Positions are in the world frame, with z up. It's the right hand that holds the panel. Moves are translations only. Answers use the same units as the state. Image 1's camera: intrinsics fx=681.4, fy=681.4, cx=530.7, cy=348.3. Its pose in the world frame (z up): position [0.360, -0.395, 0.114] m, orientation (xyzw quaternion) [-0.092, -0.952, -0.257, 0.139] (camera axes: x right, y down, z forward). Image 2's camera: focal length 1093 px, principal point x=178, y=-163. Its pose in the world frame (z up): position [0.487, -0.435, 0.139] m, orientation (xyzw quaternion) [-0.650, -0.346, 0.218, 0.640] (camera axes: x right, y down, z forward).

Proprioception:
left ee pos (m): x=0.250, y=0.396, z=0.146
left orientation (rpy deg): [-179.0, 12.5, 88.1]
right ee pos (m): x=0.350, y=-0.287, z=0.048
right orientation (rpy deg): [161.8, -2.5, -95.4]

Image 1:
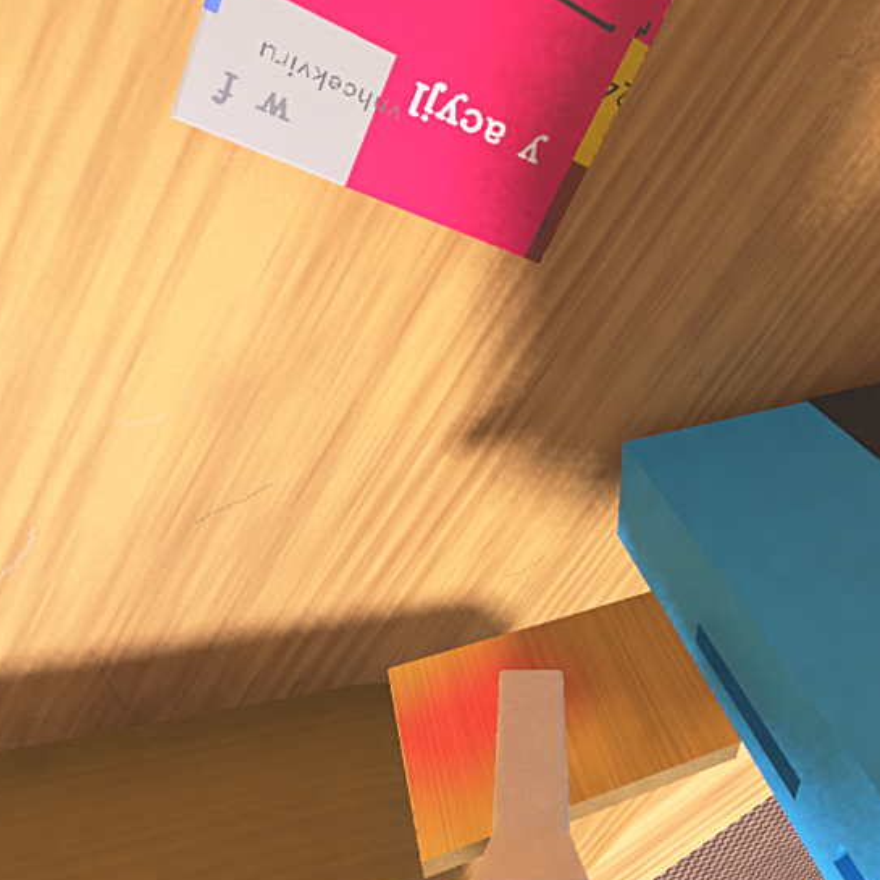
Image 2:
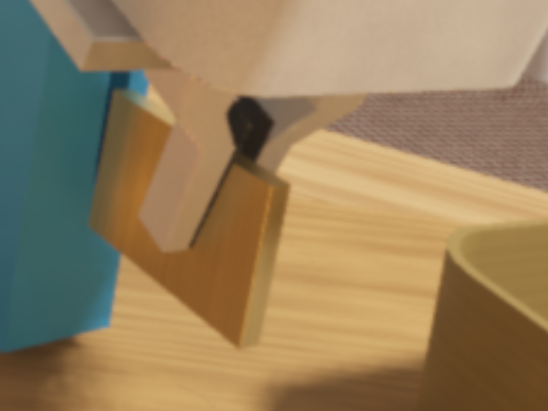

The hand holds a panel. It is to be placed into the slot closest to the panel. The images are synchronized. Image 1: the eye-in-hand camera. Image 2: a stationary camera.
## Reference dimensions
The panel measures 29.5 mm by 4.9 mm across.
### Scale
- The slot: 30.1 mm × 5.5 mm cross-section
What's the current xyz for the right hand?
x=0.350, y=-0.287, z=0.048

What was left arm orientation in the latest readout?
[-179.0, 12.5, 88.1]

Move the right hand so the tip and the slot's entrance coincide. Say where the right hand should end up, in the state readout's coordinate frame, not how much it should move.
x=0.344, y=-0.282, z=0.054
